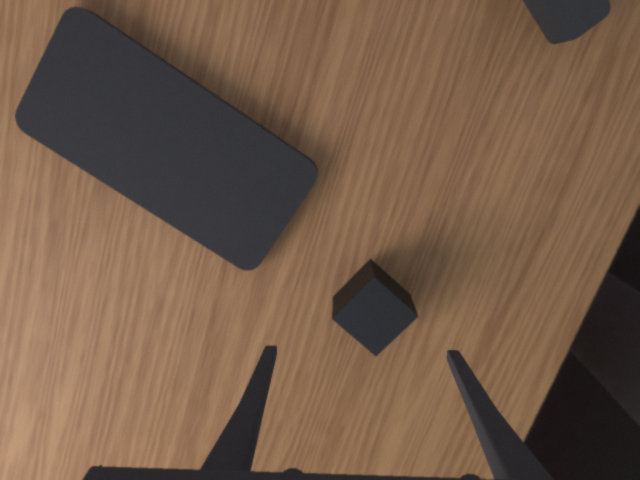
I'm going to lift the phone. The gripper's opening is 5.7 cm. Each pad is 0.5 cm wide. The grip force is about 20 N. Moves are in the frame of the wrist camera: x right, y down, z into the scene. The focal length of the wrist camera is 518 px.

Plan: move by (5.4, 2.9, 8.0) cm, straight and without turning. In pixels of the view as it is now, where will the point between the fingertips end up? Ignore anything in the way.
(458, 376)

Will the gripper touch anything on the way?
No.

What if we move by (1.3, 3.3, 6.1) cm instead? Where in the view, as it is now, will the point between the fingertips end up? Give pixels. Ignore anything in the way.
(380, 396)

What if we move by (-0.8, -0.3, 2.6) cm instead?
(335, 329)
